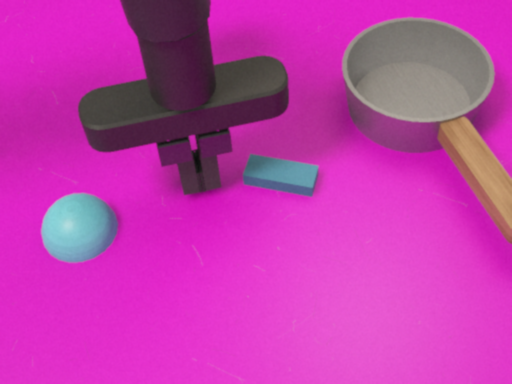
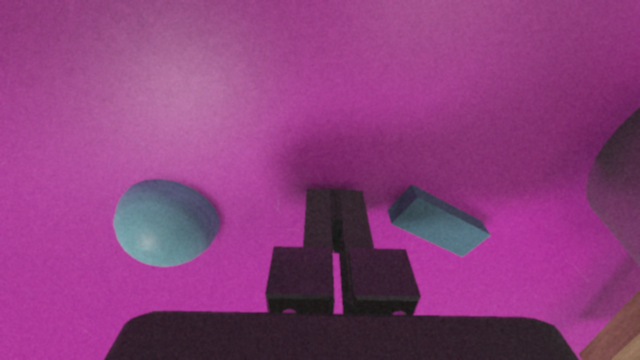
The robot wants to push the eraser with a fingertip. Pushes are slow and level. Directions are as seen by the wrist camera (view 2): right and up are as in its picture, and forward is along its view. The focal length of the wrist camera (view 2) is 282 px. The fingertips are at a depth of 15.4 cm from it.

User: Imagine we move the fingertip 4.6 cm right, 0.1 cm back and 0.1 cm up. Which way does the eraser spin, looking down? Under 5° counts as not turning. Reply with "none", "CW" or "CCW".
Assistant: CW

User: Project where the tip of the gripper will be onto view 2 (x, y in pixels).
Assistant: (418, 203)

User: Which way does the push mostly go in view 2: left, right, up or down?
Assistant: right

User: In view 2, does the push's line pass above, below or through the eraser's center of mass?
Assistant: Above it

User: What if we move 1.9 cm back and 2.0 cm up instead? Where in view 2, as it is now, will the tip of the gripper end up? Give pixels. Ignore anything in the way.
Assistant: (335, 167)

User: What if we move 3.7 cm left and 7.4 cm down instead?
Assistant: (265, 340)

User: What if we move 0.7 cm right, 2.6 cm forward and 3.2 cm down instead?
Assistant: (342, 252)

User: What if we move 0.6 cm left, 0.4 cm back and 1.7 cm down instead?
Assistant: (322, 238)
